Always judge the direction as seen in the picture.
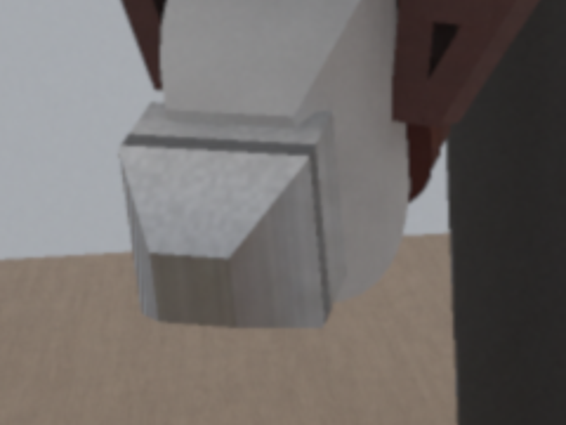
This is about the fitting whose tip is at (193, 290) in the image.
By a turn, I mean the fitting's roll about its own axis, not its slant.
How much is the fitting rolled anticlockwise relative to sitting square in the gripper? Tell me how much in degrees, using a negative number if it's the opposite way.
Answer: 4.8
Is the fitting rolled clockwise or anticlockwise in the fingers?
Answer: Anticlockwise
